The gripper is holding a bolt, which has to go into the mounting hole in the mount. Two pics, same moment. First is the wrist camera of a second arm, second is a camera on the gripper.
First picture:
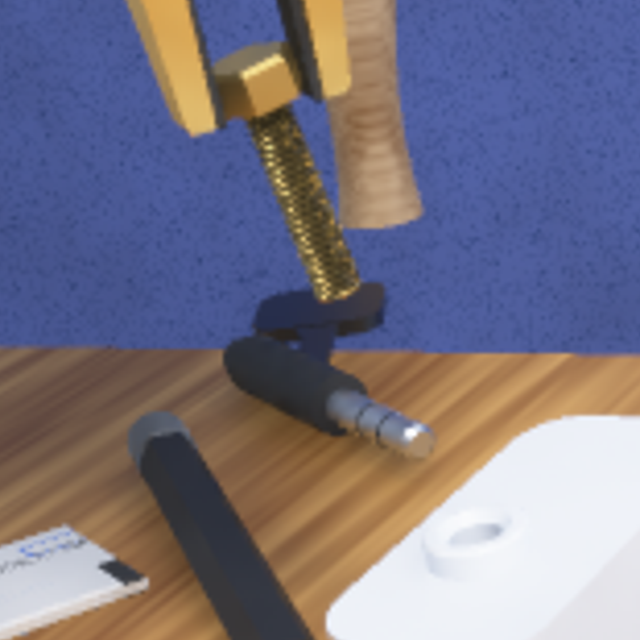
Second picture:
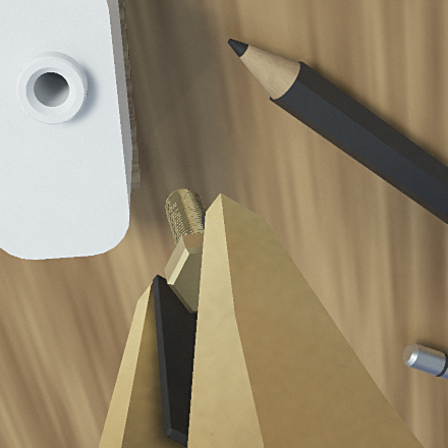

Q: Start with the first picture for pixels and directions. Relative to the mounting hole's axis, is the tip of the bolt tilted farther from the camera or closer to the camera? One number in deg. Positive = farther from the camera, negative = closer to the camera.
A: +2
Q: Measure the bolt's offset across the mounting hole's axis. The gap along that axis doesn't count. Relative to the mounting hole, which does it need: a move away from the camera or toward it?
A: toward
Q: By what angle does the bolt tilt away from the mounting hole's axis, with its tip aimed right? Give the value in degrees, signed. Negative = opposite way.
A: +8
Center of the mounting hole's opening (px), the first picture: (473,527)
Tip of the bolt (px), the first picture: (339,289)
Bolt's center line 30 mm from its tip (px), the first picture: (246,59)
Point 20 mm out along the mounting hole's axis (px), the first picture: (438,369)
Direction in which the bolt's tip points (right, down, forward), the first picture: [0.28, 0.84, 0.46]
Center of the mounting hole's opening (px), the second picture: (50,91)
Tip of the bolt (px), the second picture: (183,205)
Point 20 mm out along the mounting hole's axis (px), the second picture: (38,133)
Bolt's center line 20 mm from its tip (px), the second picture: (199,251)
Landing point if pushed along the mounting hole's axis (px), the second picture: (179,151)
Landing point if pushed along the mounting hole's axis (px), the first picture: (380,460)
